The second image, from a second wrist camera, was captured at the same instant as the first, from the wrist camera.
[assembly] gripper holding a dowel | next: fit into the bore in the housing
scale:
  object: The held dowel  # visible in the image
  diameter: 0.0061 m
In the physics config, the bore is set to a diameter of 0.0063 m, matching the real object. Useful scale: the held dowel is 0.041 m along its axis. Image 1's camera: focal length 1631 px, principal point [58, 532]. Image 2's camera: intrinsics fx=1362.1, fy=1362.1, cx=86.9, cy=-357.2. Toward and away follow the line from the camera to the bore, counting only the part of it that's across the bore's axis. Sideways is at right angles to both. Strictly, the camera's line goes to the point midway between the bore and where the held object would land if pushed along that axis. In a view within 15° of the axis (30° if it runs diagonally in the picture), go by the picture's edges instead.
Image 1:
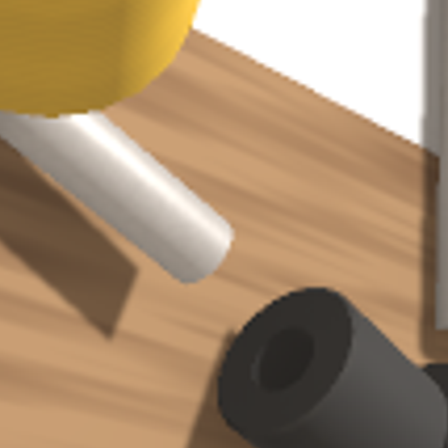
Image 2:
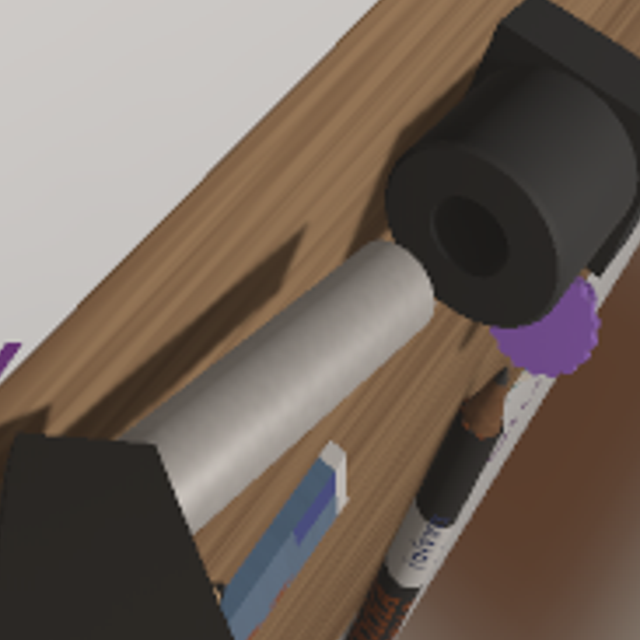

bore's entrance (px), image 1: [283, 359]
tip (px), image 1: [203, 251]
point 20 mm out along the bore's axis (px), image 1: [136, 230]
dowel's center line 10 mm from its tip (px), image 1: [119, 181]
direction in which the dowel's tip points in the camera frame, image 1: [0.70, 0.44, 0.57]
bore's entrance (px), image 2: [468, 236]
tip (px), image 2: [395, 284]
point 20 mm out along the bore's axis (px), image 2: [329, 388]
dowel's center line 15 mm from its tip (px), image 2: [259, 398]
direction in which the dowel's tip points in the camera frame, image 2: [0.70, -0.12, 0.70]
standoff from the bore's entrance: 12.1 mm
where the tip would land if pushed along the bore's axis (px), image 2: [474, 201]
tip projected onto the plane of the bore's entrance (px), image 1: [287, 328]
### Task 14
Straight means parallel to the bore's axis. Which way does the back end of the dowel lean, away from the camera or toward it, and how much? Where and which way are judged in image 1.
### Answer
Away from the camera, 4 degrees.
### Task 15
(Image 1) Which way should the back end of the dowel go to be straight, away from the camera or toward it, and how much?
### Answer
Toward the camera, 4 degrees.
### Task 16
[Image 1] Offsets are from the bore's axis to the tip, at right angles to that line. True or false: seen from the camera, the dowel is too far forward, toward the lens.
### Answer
False
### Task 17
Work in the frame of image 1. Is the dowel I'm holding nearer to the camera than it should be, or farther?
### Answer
It's farther than it should be.
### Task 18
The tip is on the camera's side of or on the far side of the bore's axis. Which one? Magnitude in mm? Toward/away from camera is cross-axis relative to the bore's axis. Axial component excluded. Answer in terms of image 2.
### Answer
2.8 mm to the camera's side
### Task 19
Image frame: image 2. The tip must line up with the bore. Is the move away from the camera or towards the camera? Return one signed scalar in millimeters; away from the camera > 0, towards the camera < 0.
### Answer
2.8
